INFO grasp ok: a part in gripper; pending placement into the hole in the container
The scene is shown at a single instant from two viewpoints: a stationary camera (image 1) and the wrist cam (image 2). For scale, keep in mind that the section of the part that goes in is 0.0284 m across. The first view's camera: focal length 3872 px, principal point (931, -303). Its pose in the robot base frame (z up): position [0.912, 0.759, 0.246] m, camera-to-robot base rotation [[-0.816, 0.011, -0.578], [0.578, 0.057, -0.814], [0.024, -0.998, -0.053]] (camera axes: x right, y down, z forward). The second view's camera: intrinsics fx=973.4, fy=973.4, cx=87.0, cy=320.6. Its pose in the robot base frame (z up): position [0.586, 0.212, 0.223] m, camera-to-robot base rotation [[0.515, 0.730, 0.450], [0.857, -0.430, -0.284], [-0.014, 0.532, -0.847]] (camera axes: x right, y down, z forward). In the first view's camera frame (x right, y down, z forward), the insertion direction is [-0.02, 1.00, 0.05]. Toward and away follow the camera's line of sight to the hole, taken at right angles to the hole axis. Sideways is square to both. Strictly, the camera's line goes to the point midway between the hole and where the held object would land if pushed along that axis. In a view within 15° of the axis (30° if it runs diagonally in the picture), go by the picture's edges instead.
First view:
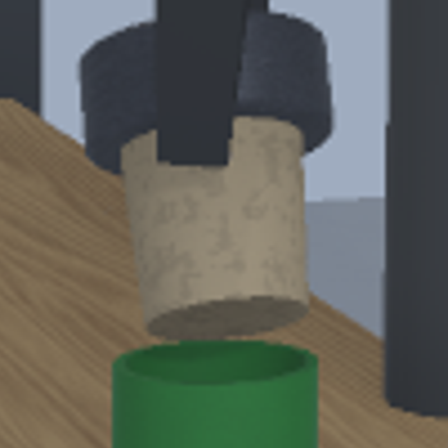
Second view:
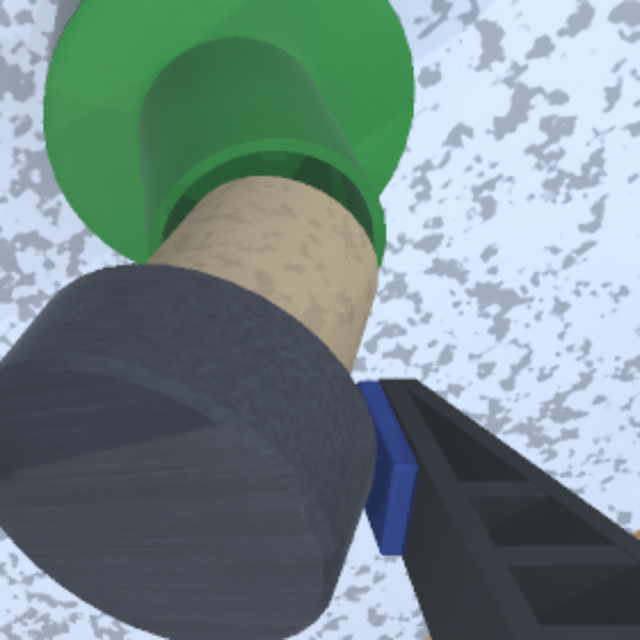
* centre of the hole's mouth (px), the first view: (216, 361)
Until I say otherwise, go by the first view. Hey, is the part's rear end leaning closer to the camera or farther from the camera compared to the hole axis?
farther
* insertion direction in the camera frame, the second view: [0.01, -0.53, 0.85]
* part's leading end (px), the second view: (277, 263)
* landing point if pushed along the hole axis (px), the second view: (269, 239)
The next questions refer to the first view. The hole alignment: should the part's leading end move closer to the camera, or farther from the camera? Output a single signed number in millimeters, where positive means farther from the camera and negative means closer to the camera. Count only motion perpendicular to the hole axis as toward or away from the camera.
0.5
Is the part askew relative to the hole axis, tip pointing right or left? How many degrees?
right, 6°
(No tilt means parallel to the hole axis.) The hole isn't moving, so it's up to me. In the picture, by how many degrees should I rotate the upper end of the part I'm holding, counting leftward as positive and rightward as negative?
-6°
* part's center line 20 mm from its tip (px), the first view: (216, 197)
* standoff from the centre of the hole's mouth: 6.9 mm
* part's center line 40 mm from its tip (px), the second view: (153, 483)
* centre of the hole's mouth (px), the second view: (266, 250)
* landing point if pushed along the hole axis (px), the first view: (226, 362)
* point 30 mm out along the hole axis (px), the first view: (218, 173)
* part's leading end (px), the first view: (227, 319)
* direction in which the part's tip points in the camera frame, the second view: [0.44, -0.60, 0.67]
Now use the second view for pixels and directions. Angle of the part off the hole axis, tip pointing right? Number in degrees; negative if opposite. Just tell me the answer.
27
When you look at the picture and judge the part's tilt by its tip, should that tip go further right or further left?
The tip should go further left.
